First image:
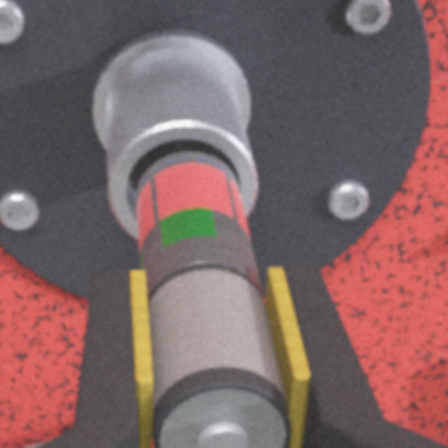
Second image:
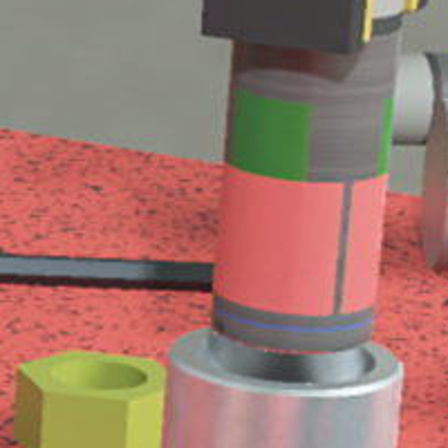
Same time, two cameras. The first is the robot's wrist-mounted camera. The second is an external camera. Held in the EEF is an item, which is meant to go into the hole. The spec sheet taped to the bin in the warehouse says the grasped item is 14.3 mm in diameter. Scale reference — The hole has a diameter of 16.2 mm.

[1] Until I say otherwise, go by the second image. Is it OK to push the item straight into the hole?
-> Yes. It's lined up and straight, so slide it straight in.
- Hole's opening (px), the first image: [183, 190]
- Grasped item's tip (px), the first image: [187, 196]
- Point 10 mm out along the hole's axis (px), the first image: [188, 227]
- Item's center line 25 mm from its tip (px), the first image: [202, 299]
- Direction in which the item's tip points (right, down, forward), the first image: [-0.05, -0.58, 0.81]
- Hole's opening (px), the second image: [285, 355]
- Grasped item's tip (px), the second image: [290, 332]
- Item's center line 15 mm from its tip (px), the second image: [305, 166]
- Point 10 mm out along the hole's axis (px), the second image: [294, 246]
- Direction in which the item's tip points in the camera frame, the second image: [-0.06, 0.94, 0.35]
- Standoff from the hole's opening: 2 mm
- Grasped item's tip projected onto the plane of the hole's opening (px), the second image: [288, 357]
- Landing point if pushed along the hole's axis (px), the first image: [186, 188]
